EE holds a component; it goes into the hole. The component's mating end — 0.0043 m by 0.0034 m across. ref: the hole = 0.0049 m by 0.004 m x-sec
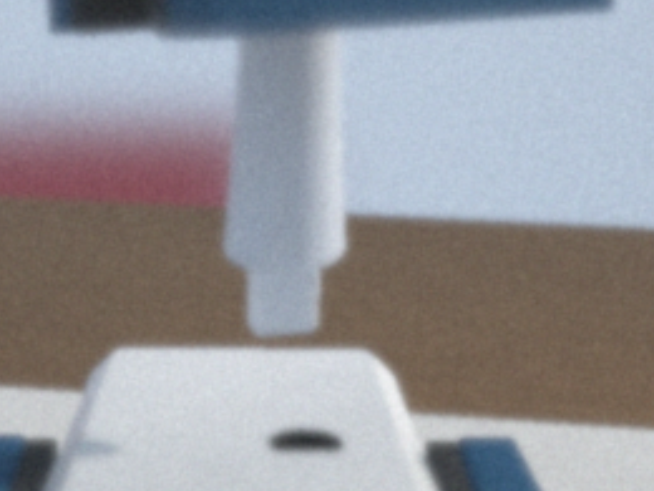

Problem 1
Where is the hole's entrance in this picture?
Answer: (305, 442)

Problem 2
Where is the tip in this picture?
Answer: (282, 322)

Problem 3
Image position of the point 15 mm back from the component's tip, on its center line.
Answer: (287, 110)

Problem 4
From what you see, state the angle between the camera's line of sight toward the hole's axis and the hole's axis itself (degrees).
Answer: 68.8 degrees

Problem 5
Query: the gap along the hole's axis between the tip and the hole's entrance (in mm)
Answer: 8 mm

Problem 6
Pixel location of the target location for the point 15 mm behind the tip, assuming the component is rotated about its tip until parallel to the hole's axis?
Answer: (285, 86)

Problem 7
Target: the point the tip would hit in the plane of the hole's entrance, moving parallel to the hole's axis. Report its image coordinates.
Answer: (281, 442)

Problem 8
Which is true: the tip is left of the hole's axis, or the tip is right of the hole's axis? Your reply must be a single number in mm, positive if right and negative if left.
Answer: -2

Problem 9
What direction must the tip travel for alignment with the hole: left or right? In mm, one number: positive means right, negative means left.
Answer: 2

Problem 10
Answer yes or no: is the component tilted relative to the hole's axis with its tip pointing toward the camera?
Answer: no

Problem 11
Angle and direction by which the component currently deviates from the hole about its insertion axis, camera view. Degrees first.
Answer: 8.9° counterclockwise

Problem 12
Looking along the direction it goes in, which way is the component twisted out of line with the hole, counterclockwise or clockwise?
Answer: It's twisted 8.9° counterclockwise out of line.

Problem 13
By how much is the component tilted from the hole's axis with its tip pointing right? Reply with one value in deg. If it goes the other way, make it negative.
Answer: -0.8

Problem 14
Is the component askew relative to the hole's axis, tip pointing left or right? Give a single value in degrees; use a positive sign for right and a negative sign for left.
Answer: -0.8
